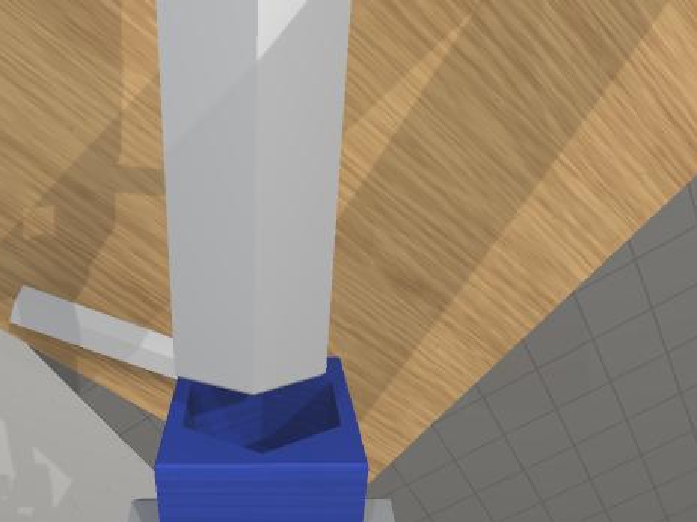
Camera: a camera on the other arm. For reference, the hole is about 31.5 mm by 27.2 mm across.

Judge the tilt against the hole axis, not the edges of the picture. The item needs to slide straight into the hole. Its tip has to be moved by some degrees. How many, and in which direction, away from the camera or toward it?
2.9 degrees, away from the camera.
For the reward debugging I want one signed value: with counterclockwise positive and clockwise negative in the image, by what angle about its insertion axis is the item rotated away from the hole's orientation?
3.6°
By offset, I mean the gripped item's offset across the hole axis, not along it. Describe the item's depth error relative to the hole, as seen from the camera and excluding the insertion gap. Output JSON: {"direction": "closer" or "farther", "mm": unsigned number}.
{"direction": "closer", "mm": 4.9}
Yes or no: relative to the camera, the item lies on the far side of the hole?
No
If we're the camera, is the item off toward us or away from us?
toward us
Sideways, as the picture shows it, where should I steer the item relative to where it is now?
Further right
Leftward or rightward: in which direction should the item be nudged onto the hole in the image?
Rightward
